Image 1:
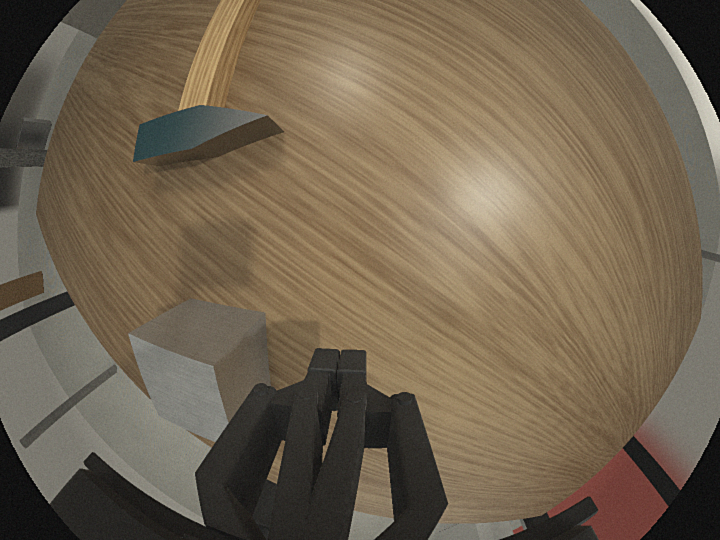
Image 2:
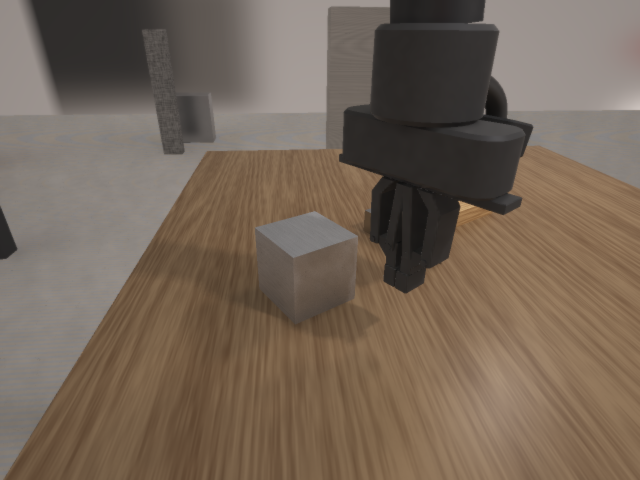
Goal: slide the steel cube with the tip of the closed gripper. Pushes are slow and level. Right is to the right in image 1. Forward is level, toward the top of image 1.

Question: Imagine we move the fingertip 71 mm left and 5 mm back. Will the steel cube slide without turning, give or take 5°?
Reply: No.
